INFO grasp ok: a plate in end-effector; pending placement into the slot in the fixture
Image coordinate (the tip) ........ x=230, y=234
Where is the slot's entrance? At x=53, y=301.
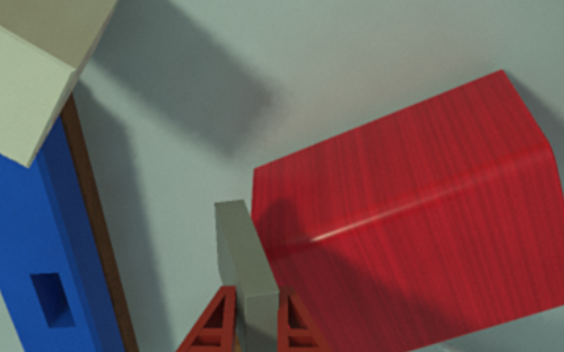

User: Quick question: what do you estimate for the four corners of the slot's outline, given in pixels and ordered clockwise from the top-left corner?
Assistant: x=29, y=274, x=58, y=272, x=76, y=326, x=48, y=328
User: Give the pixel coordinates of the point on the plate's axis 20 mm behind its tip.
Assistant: x=246, y=283
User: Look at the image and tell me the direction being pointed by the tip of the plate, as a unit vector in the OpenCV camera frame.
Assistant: [-0.20, -0.60, 0.77]
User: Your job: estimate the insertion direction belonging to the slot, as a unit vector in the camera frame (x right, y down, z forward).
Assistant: [0.03, -0.63, 0.77]
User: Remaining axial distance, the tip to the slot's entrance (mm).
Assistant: 14.8 mm
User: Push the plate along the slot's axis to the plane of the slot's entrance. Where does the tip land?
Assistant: x=233, y=202
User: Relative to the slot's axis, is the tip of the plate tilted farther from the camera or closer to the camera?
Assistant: Farther
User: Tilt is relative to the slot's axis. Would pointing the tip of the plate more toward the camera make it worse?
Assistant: No
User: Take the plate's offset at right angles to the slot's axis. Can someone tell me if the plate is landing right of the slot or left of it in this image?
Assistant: It's landing right of it.
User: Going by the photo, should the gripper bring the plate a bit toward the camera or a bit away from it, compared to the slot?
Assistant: A bit away from the camera, 48.3 mm.
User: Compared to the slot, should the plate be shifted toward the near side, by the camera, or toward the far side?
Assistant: Toward the far side, 48.3 mm.
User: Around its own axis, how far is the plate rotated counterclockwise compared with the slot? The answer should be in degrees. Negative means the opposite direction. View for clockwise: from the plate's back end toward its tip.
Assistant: -4.2
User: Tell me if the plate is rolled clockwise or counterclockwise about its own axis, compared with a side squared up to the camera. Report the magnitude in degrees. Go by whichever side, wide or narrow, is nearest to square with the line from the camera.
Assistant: 13.5° clockwise
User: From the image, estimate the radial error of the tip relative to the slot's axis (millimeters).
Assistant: 62.4
